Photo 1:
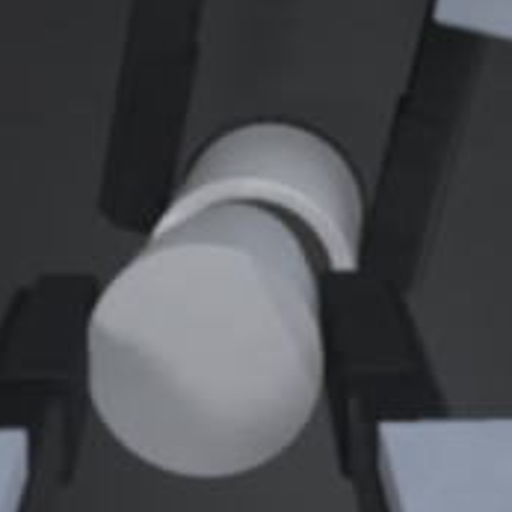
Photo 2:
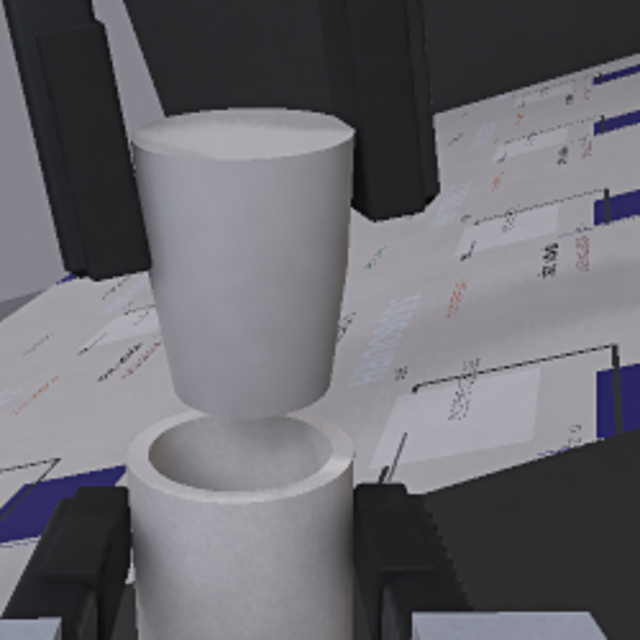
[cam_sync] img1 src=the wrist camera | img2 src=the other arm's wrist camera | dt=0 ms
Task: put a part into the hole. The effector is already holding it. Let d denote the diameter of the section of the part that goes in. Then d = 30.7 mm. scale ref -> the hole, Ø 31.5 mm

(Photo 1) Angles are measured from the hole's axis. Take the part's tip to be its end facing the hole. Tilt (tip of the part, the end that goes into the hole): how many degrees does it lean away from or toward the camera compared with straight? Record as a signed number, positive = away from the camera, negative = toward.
4.8°

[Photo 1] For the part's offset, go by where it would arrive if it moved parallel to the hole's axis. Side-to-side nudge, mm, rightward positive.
3 mm

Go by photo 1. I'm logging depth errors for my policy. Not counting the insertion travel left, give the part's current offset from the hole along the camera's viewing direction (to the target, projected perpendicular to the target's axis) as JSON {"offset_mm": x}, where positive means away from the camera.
{"offset_mm": -6}
